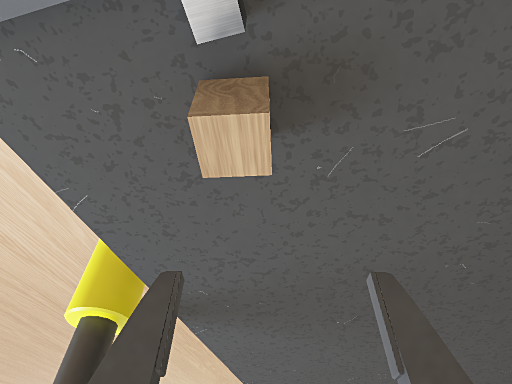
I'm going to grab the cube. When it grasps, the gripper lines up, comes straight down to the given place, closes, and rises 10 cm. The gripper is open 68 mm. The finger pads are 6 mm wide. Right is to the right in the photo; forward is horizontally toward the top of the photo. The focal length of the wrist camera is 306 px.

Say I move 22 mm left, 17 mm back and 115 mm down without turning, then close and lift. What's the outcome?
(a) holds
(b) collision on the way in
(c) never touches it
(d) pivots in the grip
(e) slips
a

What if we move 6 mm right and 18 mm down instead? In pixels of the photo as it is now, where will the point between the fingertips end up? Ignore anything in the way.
(288, 236)

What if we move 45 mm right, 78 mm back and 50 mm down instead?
(335, 268)

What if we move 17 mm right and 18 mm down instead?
(314, 235)

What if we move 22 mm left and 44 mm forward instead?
(199, 190)
